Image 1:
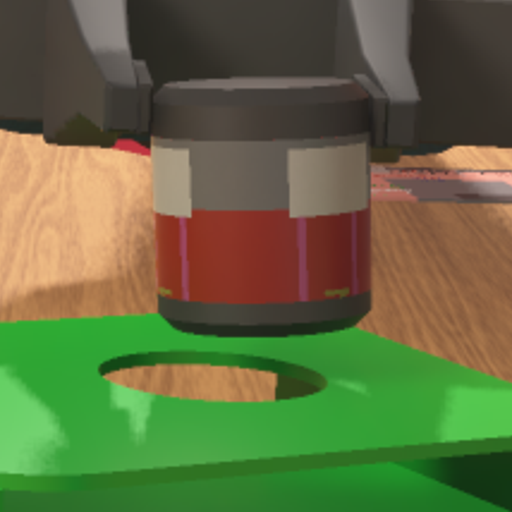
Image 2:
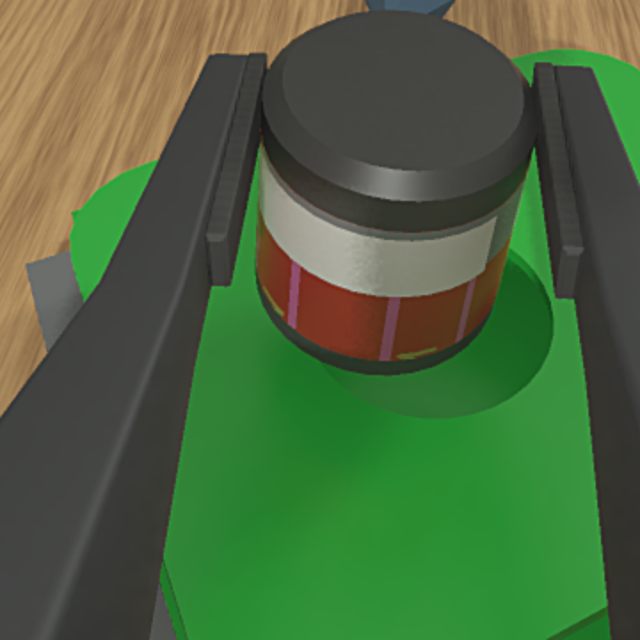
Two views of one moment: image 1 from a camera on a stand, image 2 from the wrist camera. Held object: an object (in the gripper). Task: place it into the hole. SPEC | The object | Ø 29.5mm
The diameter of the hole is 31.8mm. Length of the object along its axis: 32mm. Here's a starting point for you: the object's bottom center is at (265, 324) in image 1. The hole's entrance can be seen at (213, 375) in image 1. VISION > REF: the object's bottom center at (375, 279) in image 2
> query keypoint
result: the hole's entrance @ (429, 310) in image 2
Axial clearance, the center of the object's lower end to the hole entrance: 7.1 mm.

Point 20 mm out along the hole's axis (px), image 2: (436, 194)
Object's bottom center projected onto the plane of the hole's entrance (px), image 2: (374, 318)
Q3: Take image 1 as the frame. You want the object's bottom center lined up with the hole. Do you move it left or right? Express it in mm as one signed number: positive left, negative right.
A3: +7
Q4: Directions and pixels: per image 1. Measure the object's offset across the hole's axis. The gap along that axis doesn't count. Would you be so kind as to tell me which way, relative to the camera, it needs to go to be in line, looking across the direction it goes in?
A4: Toward the camera
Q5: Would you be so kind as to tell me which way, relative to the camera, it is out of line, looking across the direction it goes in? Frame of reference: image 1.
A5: Away from the camera
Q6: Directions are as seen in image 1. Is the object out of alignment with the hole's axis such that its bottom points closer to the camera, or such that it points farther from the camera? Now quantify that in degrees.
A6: Closer, 3°
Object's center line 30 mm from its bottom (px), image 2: (401, 97)
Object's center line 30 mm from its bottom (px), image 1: (259, 98)
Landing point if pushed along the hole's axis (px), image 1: (262, 375)
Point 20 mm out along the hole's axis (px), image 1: (220, 228)
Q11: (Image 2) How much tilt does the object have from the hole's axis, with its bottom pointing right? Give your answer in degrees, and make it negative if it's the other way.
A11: -5
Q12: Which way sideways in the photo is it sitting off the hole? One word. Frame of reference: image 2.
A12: left
